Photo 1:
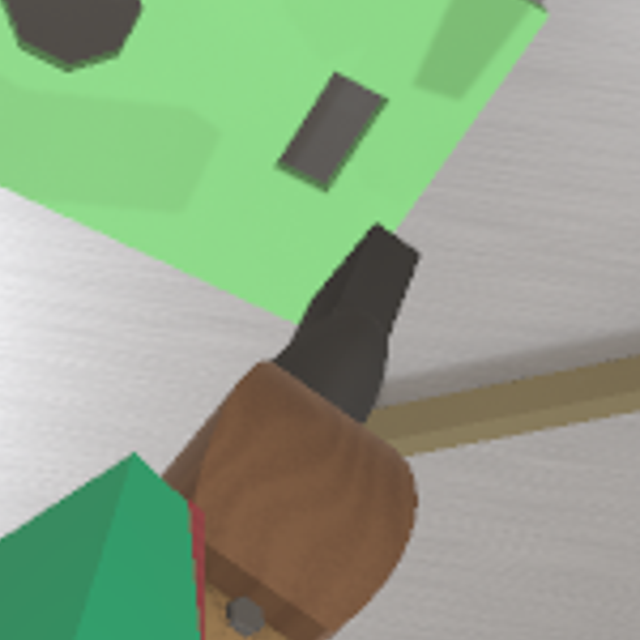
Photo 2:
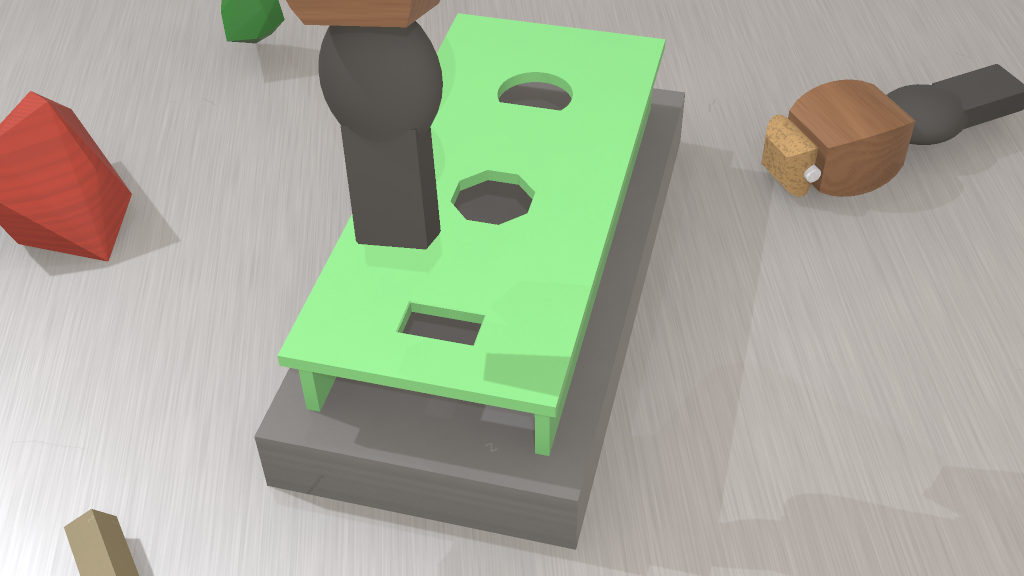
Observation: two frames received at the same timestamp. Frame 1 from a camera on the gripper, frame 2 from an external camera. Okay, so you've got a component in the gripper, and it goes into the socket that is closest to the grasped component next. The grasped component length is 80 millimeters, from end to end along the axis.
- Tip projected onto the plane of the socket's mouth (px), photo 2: [409, 338]
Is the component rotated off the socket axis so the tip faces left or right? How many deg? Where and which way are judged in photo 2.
Right, 1°
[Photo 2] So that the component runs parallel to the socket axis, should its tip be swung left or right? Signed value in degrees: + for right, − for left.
-1
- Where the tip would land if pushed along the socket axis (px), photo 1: [346, 179]
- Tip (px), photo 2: [398, 239]
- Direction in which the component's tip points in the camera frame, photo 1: [0.36, -0.54, 0.76]
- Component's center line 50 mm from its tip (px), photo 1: [264, 504]
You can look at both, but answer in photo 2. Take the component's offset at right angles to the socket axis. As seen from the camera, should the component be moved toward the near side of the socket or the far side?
far
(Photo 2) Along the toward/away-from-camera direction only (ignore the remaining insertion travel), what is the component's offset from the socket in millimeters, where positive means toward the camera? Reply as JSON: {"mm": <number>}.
{"mm": 4}
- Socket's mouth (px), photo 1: [330, 134]
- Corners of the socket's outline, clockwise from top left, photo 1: [335, 72], [389, 100], [327, 193], [274, 167]
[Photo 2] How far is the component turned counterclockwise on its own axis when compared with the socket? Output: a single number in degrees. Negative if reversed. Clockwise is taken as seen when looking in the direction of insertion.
-3
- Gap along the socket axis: 2.7 cm
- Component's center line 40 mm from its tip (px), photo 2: [374, 27]
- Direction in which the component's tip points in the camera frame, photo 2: [0.06, 0.89, 0.46]
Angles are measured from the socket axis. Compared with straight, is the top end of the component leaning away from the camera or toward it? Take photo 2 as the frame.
Away
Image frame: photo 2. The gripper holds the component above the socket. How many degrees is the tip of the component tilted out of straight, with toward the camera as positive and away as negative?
+18°
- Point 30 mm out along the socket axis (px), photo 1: [351, 236]
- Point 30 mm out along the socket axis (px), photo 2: [432, 211]
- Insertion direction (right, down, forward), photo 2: [0.02, 0.71, 0.70]
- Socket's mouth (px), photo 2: [441, 322]
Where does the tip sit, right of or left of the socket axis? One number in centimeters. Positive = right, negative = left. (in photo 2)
-0.7
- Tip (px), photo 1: [366, 274]
